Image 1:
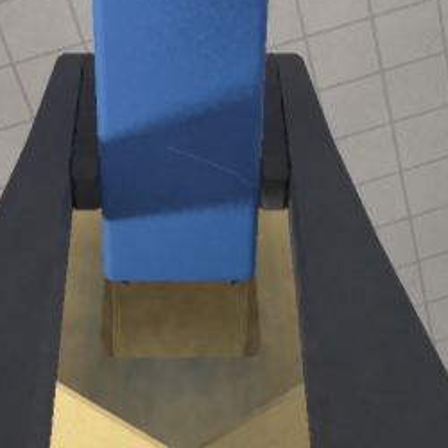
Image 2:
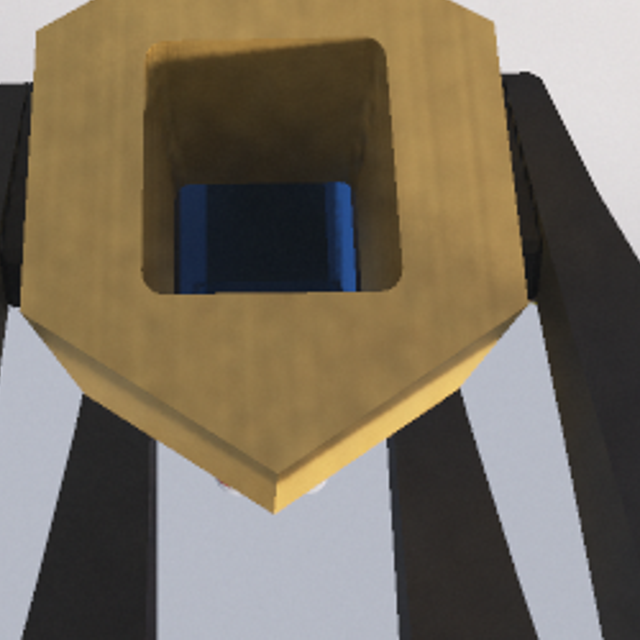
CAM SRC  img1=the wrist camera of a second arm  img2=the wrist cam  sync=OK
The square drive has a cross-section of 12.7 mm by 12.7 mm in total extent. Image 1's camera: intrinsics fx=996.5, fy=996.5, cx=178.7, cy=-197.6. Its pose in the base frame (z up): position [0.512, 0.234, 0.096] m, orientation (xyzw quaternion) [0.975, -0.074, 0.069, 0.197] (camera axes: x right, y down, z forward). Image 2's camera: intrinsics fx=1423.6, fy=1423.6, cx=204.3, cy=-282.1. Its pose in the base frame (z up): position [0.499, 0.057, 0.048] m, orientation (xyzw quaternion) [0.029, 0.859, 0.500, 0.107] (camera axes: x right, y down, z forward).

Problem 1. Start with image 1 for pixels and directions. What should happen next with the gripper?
Shift the gripped hex adapter 4.4 mm to the far side. Then guide it straight on.
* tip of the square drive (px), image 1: [180, 235]
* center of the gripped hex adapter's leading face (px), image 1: [180, 286]
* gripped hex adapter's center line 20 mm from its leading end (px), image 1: [179, 433]
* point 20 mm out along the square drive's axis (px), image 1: [179, 382]
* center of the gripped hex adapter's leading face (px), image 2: [267, 278]
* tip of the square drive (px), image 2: [265, 218]
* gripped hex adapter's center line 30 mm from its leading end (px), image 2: [268, 161]
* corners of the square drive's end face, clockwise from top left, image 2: [193, 146], [334, 144], [342, 293], [193, 295]
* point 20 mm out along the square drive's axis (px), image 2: [264, 140]
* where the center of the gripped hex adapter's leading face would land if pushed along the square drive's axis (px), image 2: [267, 281]
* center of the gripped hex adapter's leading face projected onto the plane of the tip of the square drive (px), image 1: [180, 277]

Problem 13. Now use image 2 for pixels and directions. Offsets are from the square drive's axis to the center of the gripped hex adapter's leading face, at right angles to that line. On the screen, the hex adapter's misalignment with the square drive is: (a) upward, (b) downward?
(b) downward
